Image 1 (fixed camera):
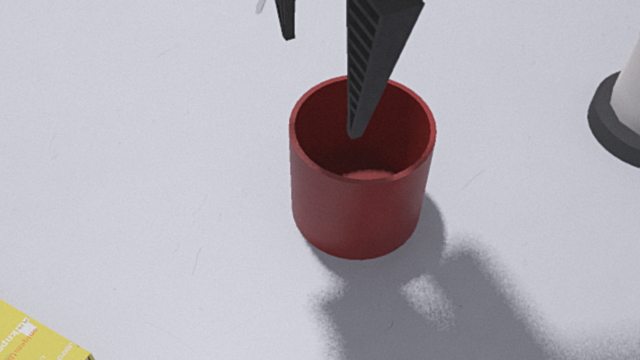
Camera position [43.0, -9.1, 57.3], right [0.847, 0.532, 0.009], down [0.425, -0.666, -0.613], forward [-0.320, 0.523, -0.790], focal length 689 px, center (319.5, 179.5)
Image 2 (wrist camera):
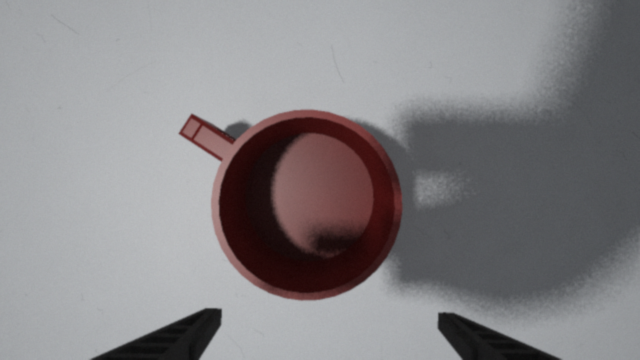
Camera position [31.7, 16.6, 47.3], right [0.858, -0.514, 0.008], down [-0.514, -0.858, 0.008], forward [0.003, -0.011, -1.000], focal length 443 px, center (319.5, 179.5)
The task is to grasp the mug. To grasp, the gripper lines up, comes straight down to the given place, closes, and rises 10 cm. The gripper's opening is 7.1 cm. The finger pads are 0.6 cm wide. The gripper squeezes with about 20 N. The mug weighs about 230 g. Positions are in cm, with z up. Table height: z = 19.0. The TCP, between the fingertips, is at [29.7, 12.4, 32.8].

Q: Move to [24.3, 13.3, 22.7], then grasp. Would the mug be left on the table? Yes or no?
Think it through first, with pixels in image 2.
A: Open fingertips: [168, 293] and [296, 296]
Their height above the table: 3.7 cm
Way in: clear.
Between the pads: nothing. They close 0.8 cm to the side of it.
Answer: Yes
